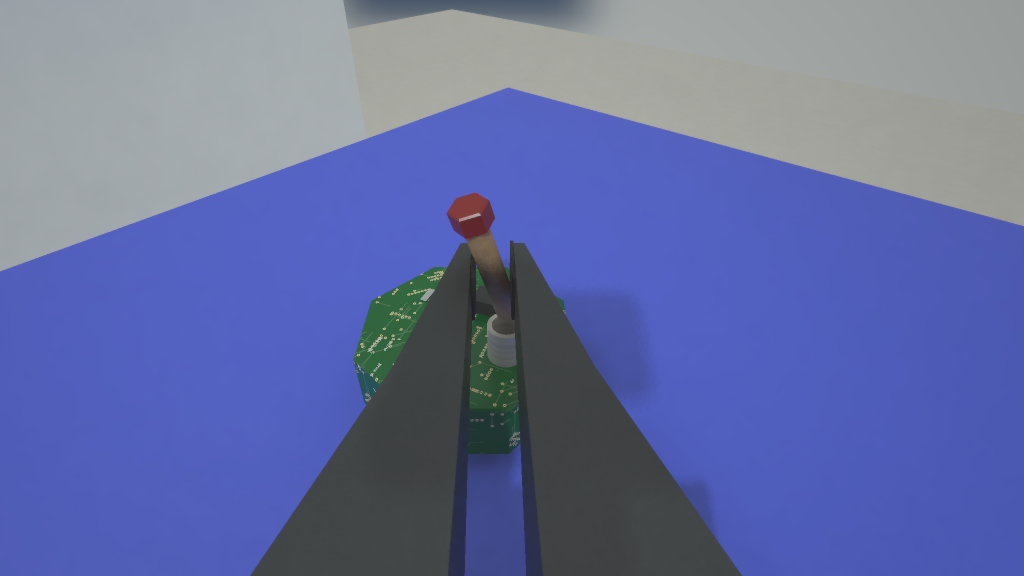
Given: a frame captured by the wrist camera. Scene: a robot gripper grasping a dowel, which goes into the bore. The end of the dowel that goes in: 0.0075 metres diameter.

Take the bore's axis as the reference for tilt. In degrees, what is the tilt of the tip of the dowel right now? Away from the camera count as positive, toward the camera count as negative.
+9°
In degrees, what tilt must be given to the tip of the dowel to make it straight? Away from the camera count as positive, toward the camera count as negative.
-9°
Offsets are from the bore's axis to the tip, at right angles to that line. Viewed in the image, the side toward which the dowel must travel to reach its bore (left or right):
Left
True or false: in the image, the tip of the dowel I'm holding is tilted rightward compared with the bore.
True
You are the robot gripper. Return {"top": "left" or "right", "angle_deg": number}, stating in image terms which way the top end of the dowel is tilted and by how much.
{"top": "left", "angle_deg": 14}
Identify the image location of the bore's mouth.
(506, 324)
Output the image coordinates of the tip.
(508, 313)
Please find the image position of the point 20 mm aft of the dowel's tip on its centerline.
(492, 272)
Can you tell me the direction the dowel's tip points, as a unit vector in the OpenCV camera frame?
[0.23, 0.66, 0.72]
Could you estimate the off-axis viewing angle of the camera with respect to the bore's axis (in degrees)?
47
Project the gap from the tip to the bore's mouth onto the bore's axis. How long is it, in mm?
4.8 mm
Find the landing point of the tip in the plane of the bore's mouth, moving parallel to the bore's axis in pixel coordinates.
(508, 324)
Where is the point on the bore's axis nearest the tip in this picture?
(506, 313)
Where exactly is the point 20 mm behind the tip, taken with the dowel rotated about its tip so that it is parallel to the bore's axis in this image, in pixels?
(509, 264)
